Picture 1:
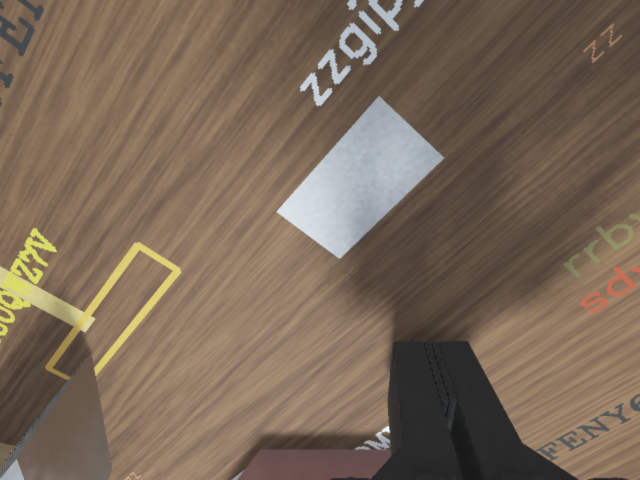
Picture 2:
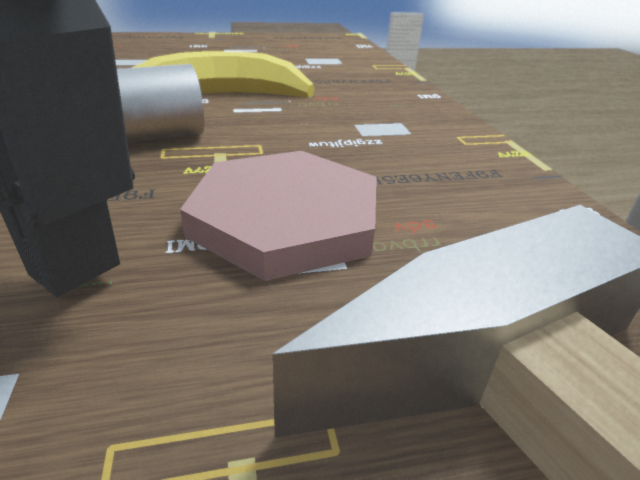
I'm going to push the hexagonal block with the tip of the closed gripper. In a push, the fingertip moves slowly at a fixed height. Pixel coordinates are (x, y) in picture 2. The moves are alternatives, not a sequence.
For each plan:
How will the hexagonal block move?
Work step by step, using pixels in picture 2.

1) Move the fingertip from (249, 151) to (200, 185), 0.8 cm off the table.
Center of mass: (286, 205)
Looking along the push, its line passes 4.2 cm right of the center of mass.
Pushing on the right turns it counterclockwise.
Answer: It slides, and turns counterclockwise by about 25° (seen from above).

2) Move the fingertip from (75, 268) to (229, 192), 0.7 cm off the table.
Center of mass: (286, 205)
Looking along the push, its line passes 2.6 cm left of the center of mass.
Pushing on the left turns it clockwise.
Answer: It slides, and turns clockwise by about 25° (seen from above).

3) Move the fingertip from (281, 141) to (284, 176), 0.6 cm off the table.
Center of mass: (286, 205)
The line of the push goes through the center of mass.
That leaves almost no lever to turn it.
Answer: It slides along with almost no turn.

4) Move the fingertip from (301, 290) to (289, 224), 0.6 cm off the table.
Center of mass: (286, 205)
The line of the push goes through the center of mass.
That leaves almost no lever to turn it.
Answer: It slides along with almost no turn.

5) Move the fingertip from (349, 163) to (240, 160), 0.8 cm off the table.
Center of mass: (286, 205)
Looking along the push, its line passes 4.2 cm right of the center of mass.
Pushing on the right turns it counterclockwise.
Answer: It slides, and turns counterclockwise by about 30° (seen from above).

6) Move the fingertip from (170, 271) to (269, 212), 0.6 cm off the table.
Center of mass: (286, 205)
Looking along the push, its line passes 0.2 cm left of the center of mass.
That leaves almost no lever to turn it.
Answer: It slides along with almost no turn.
